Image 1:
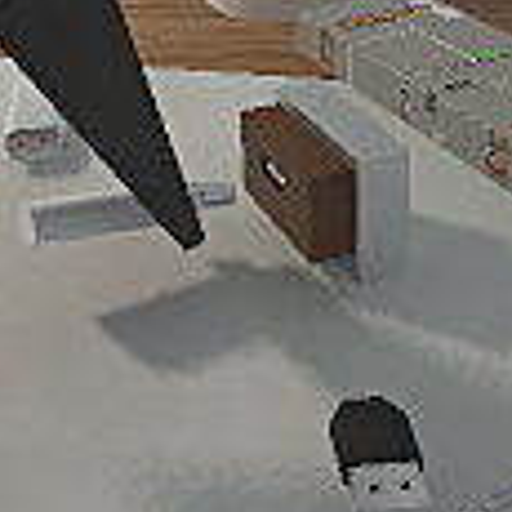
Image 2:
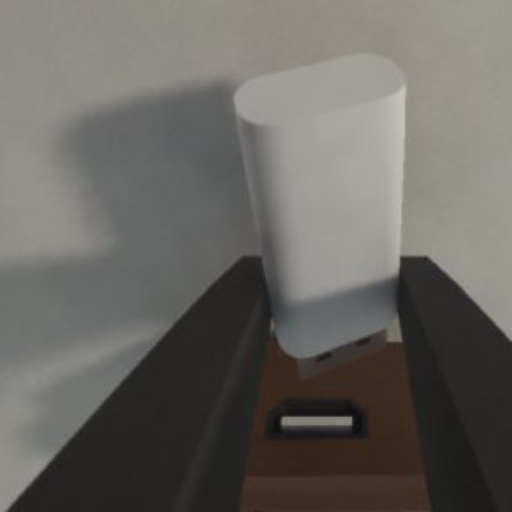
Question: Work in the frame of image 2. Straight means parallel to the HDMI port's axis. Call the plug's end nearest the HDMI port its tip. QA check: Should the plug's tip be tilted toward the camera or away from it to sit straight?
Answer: The tip should be tilted 5° toward the camera.
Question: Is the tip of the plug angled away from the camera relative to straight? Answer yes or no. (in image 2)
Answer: yes
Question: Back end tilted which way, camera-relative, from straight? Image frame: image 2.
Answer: Toward the camera.
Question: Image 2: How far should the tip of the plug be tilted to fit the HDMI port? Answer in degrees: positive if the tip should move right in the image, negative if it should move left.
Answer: -2°
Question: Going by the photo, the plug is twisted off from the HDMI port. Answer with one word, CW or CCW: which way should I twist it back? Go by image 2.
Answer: CW
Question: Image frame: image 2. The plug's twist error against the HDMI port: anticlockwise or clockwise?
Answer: The twist error is anticlockwise.
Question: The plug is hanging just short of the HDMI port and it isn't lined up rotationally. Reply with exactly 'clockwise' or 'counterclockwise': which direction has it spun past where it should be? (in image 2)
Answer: counterclockwise
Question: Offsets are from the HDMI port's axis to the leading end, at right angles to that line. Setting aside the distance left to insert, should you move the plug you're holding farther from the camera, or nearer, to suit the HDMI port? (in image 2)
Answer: Nearer
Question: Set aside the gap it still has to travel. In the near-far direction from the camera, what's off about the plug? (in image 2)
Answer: It's too far from the camera.
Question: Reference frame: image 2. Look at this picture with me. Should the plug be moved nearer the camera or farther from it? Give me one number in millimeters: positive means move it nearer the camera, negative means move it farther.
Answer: +4.0 mm
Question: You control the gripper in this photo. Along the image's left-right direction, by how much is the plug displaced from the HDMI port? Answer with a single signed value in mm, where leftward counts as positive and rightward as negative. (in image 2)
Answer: -3.9 mm
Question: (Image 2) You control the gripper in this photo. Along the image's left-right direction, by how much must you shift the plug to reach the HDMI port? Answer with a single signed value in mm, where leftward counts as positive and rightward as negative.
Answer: +3.9 mm
